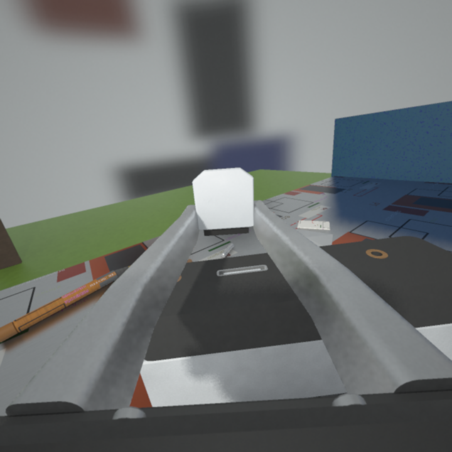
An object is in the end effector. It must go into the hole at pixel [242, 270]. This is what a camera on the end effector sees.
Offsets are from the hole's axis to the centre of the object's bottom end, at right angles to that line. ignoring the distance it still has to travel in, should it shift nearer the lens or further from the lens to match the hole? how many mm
nearer the lens, 15.0 mm
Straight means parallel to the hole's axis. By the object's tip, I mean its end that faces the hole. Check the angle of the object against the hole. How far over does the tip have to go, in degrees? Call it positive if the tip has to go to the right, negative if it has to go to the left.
+3°
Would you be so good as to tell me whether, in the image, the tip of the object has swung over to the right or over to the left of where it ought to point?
It has swung 3° over to the left.
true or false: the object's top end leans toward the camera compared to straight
true
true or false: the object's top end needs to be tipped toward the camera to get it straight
false
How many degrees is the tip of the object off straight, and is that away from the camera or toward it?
3°, away from the camera
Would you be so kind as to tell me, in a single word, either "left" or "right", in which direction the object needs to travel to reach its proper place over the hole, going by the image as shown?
right
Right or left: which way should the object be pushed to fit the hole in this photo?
It should be pushed to the right.
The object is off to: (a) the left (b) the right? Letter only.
a
